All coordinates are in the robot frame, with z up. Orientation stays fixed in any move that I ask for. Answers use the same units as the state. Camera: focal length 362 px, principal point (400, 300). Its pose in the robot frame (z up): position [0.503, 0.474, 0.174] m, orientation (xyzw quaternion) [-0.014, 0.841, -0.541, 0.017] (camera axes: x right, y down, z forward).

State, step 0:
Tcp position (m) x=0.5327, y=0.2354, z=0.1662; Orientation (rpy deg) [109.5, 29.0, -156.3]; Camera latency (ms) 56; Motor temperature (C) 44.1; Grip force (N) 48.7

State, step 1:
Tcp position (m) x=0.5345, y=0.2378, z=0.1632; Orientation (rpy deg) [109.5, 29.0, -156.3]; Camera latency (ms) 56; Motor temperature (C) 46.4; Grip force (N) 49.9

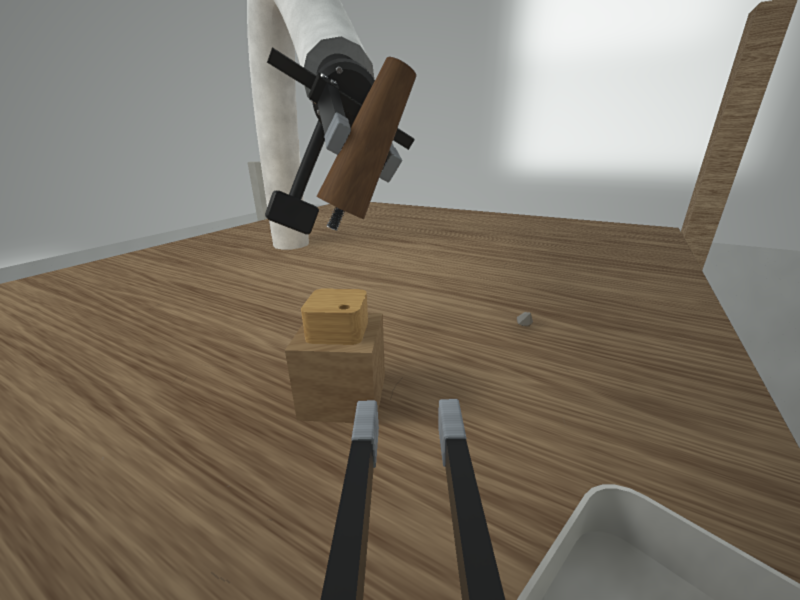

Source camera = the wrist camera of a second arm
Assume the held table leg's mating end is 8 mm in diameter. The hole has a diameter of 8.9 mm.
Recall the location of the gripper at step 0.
x=0.5327, y=0.2354, z=0.1662
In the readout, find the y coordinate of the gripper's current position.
0.2378
